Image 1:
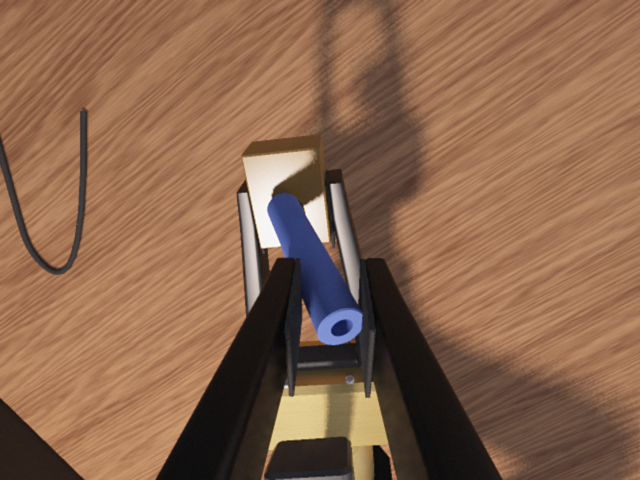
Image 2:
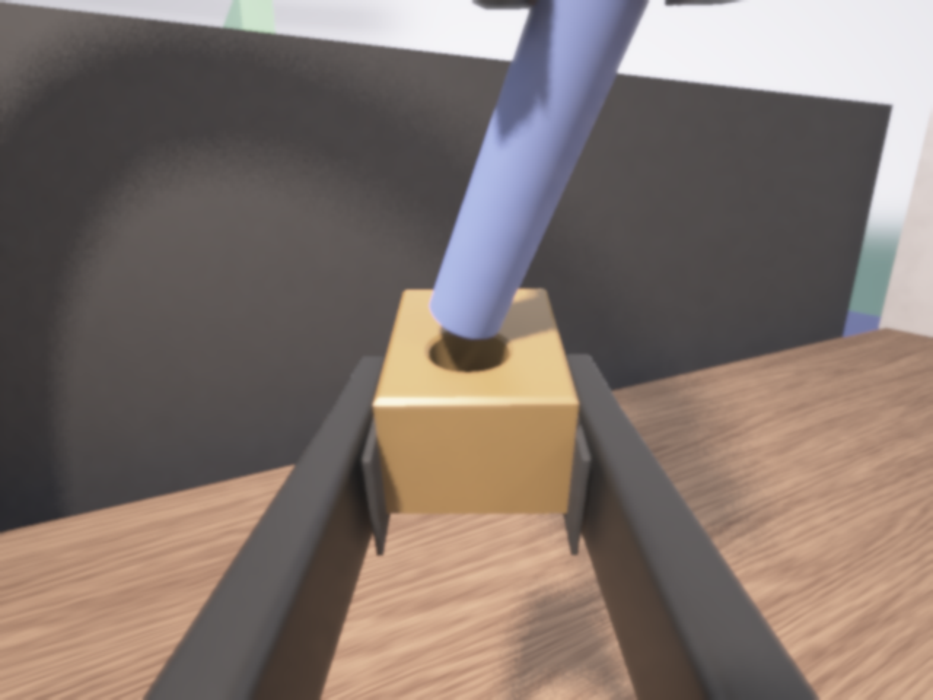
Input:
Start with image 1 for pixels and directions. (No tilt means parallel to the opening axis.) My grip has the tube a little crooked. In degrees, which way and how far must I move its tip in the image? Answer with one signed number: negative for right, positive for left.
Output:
-21°
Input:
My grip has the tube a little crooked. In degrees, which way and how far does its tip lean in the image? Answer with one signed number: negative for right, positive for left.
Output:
21°
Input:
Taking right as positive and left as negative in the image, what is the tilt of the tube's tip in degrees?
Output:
-21°
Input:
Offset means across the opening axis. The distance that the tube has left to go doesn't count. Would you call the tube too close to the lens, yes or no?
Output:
Yes
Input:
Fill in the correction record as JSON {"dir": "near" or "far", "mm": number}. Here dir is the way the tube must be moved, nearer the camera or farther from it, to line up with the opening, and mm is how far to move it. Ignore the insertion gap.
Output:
{"dir": "far", "mm": 4.0}
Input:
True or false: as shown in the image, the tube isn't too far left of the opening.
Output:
False
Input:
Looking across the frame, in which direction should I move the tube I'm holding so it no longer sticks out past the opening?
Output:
To the right.
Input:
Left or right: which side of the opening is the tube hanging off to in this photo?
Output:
left
